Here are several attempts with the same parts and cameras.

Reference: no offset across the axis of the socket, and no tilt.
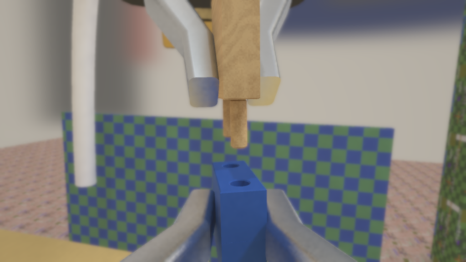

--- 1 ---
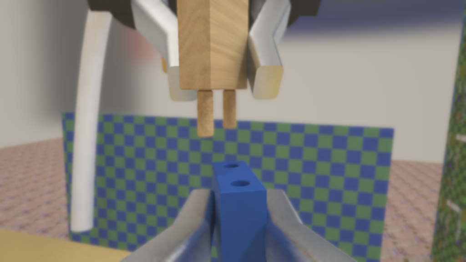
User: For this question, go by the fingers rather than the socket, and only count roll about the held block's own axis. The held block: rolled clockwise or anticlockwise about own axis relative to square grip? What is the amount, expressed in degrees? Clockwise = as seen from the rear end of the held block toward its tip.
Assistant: 29° clockwise

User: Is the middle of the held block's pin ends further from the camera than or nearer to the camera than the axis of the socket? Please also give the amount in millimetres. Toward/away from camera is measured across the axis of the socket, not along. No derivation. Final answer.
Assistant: 3.7 mm further
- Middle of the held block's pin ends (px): [218, 131]
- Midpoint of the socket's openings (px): [234, 173]
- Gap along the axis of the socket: 15.0 mm

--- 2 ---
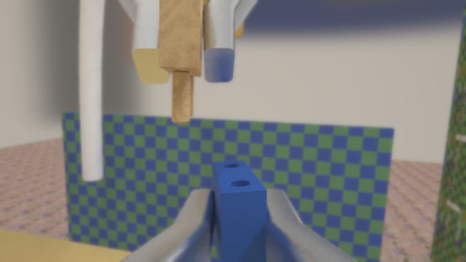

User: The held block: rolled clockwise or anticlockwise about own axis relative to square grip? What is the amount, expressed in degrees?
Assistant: 0°

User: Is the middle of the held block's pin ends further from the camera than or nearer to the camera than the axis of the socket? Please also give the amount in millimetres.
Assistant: 1.6 mm nearer
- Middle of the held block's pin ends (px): [183, 119]
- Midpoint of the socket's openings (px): [234, 173]
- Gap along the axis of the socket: 20.7 mm

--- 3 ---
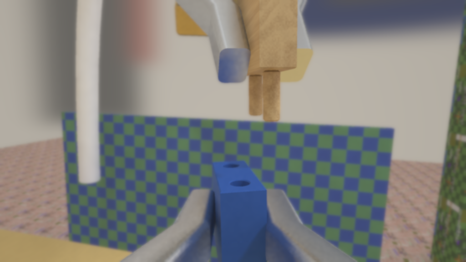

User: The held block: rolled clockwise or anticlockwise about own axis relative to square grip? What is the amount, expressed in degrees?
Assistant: 0°

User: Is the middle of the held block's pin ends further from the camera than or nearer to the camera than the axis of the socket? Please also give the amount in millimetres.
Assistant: 0.7 mm nearer
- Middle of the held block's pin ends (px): [262, 117]
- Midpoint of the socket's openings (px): [234, 173]
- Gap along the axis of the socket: 20.4 mm

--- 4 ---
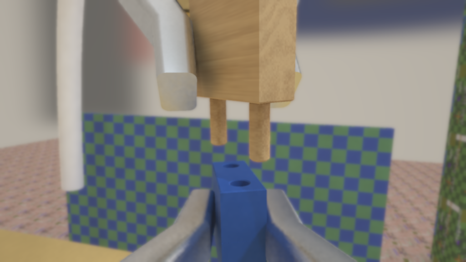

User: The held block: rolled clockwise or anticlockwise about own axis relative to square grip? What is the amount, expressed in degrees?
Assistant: 23° anticlockwise

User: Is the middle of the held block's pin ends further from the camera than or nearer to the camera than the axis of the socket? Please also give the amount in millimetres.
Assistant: 17.5 mm nearer
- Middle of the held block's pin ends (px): [237, 151]
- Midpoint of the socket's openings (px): [234, 173]
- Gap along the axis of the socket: 12.2 mm

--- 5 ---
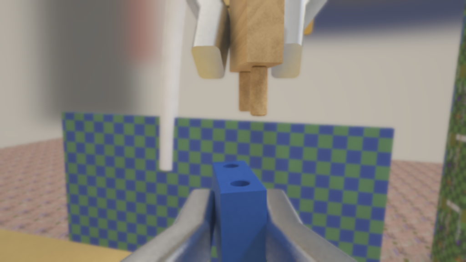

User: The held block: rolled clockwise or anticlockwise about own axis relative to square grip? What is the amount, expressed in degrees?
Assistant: 18° anticlockwise

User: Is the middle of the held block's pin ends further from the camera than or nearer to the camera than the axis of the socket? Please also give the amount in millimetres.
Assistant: 0.9 mm further
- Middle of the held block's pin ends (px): [251, 113]
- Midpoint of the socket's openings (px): [234, 173]
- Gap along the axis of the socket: 21.9 mm

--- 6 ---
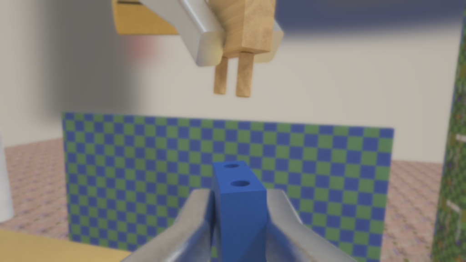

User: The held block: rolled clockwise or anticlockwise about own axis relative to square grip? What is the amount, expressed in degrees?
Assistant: 0°

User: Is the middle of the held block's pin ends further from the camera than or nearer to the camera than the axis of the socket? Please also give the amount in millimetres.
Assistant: 9.8 mm further
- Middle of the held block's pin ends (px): [230, 95]
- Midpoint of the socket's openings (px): [234, 173]
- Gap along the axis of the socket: 28.2 mm

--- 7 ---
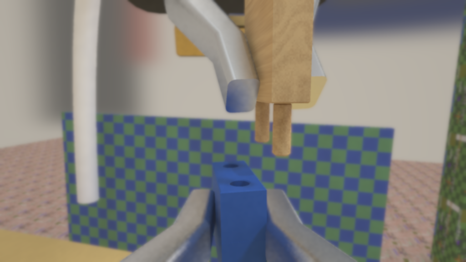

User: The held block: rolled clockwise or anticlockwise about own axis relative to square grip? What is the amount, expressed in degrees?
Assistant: 0°

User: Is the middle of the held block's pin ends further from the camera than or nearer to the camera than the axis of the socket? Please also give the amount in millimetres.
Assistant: 5.8 mm nearer
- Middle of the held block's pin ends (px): [270, 147]
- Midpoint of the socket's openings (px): [234, 173]
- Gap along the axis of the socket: 10.8 mm
